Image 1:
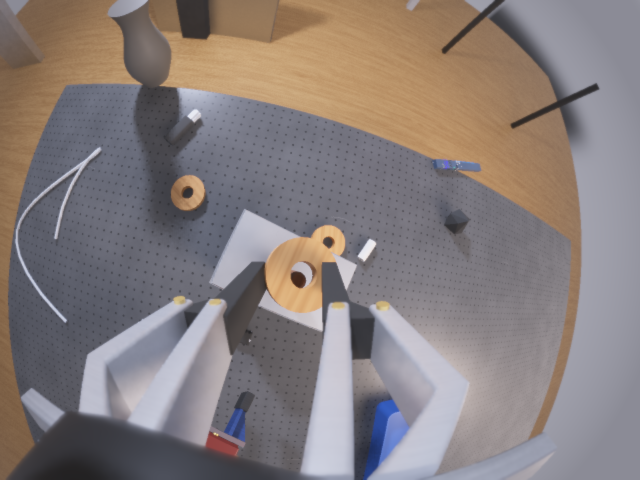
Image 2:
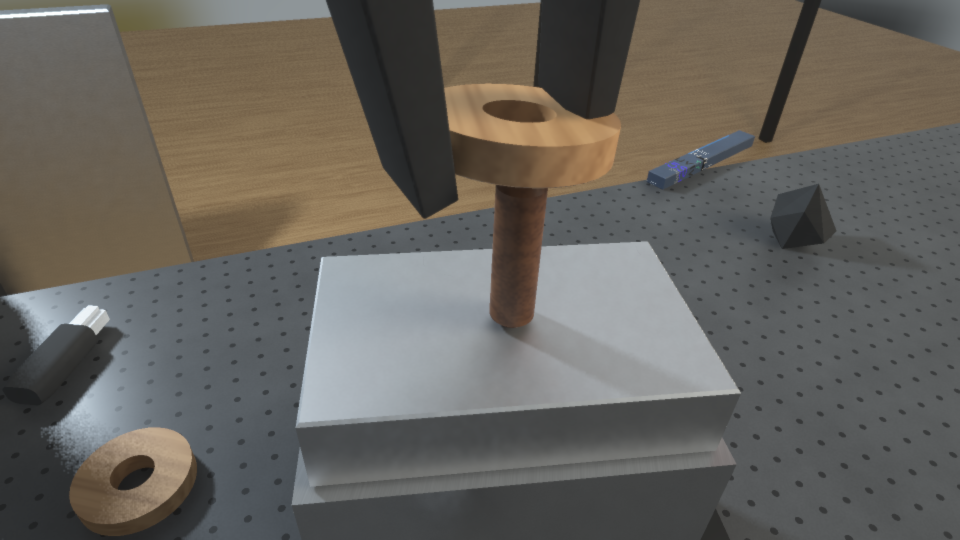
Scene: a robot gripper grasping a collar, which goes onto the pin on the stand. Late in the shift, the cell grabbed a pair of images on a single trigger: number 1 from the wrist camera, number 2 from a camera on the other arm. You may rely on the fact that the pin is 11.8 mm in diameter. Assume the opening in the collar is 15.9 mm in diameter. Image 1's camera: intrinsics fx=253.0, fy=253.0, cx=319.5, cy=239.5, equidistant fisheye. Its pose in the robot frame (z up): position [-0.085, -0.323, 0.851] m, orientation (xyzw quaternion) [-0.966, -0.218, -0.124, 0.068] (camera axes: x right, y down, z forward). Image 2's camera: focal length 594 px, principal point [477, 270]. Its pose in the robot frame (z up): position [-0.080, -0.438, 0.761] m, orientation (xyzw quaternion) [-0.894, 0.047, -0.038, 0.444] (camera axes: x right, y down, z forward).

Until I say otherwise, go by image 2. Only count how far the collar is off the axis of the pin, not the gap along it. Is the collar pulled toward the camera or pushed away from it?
pushed

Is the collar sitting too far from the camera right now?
Yes

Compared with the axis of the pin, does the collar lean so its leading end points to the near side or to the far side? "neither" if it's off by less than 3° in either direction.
Near side

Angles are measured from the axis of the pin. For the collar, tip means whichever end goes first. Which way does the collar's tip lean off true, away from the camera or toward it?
Toward

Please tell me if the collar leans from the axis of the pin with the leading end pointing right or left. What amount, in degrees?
Left, 3°

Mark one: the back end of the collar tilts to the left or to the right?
right

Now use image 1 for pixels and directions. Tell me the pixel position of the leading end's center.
[299, 275]

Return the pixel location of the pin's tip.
[297, 281]

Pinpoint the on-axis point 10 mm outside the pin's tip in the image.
[300, 282]

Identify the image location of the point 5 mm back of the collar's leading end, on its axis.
[302, 275]

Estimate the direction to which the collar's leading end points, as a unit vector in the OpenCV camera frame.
[-0.36, 0.13, 0.92]

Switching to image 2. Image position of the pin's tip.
[522, 176]

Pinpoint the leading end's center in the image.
[515, 148]

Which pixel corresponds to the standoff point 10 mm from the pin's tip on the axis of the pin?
[525, 134]

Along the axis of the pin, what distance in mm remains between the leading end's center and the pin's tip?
5.0 mm

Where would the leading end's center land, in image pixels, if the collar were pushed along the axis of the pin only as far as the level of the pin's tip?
[513, 169]

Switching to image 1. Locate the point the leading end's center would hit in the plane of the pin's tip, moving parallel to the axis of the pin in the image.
[298, 274]

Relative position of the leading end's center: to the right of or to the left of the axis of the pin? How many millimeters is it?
Right, 0.3 mm
